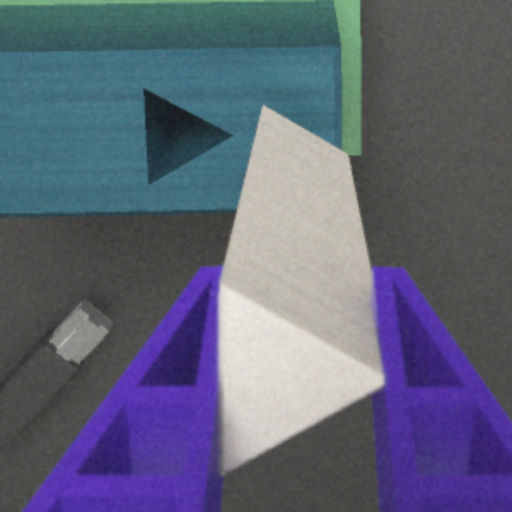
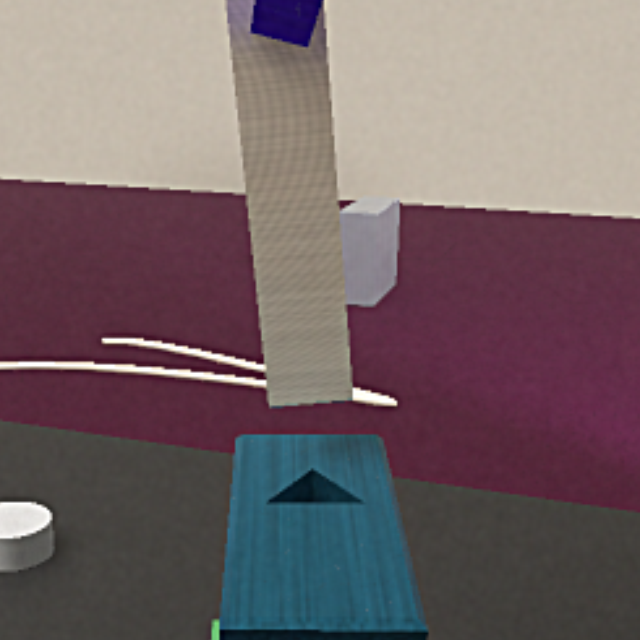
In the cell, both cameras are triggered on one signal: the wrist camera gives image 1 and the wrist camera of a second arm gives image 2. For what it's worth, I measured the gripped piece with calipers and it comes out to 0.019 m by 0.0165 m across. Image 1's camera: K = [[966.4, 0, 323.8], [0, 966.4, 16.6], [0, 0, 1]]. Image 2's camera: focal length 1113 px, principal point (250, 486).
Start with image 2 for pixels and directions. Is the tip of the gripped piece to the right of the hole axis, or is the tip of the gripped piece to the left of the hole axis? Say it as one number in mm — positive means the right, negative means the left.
-1

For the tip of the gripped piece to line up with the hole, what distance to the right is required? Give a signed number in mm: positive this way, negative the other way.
1

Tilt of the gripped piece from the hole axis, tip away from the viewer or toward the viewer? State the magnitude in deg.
0°

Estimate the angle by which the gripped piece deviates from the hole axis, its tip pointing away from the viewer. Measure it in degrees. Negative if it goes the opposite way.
0

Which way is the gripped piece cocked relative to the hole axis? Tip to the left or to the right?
Right

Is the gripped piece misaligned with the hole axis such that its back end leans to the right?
No

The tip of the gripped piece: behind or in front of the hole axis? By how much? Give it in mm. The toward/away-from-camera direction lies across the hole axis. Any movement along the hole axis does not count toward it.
Behind, 24 mm

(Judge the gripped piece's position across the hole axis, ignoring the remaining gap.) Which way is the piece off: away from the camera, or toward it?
away

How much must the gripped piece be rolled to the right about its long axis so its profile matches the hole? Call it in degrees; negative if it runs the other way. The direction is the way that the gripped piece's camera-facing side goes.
2

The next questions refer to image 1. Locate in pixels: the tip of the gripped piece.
(291, 153)

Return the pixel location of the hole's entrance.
(175, 136)

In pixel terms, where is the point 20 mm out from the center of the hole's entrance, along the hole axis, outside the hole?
(161, 169)

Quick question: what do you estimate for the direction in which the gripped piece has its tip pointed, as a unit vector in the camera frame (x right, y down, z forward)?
[-0.02, -0.08, 1.00]

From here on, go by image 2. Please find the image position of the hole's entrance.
(314, 491)

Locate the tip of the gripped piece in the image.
(311, 396)

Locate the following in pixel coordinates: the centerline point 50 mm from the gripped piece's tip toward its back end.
(291, 175)

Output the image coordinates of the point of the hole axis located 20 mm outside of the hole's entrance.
(316, 403)

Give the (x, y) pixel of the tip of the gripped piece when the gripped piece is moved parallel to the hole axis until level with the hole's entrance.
(309, 448)

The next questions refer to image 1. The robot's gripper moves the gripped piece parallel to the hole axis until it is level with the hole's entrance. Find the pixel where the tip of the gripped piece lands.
(292, 133)
